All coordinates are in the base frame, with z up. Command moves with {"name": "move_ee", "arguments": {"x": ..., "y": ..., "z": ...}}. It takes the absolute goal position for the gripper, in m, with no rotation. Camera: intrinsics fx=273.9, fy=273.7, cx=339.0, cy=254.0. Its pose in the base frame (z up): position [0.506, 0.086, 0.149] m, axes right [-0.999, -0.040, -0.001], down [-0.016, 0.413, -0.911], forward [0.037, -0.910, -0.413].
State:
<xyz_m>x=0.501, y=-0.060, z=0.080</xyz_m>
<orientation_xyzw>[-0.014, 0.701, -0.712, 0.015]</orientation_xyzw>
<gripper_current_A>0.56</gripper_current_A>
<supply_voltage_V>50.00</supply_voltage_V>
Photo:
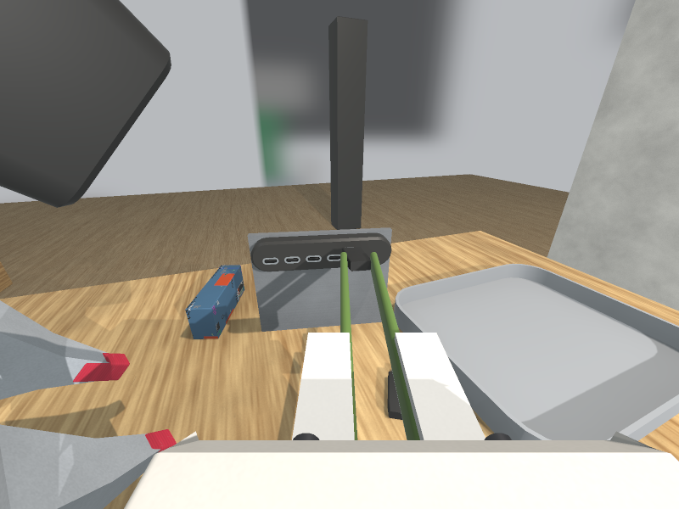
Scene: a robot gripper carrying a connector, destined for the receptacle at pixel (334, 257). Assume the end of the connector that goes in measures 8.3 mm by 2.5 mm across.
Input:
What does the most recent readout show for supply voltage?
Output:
50.00 V
